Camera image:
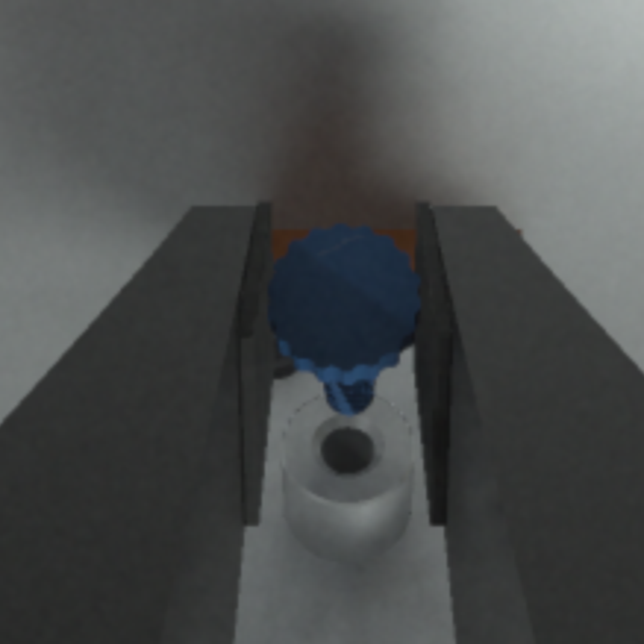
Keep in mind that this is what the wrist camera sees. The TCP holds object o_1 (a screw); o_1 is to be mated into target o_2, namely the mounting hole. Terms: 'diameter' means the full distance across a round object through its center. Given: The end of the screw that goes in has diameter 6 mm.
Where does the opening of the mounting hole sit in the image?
(347, 445)
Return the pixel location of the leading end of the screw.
(349, 391)
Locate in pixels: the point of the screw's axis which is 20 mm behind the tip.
(346, 341)
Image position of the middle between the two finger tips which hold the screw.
(343, 283)
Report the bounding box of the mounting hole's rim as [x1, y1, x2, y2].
[320, 422, 375, 468]
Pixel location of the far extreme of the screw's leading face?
(349, 367)
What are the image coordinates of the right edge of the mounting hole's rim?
(375, 445)
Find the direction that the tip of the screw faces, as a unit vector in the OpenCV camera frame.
[0.02, 0.38, 0.92]
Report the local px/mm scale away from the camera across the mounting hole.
7.3
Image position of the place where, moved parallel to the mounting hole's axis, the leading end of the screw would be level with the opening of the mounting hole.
(349, 425)
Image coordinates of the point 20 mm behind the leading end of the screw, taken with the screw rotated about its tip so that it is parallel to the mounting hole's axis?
(350, 283)
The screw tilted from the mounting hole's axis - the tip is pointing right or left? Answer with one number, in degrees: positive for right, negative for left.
1
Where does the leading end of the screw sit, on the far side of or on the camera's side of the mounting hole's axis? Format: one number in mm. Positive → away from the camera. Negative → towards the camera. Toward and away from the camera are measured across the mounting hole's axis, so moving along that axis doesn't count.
2.7
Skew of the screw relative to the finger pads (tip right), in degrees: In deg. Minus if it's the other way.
1
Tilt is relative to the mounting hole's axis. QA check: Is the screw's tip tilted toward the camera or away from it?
The tip is tilted 19° away from the camera.
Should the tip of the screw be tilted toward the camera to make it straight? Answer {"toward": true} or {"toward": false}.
{"toward": true}
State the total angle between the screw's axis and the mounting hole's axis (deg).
19
